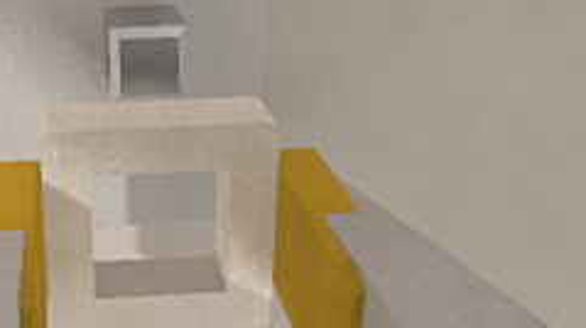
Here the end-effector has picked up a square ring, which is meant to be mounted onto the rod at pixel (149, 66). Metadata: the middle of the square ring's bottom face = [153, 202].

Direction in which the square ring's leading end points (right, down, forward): [0.00, -0.34, 0.94]
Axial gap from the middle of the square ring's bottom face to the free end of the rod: 12.0 mm
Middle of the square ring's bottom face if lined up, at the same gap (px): [157, 88]
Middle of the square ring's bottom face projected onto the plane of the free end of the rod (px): [146, 172]
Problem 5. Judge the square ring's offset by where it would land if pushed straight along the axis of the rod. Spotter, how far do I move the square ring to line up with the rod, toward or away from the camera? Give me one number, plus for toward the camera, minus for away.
+17.7 mm
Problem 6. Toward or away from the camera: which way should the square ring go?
Toward the camera
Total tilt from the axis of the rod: 0°
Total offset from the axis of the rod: 18.5 mm
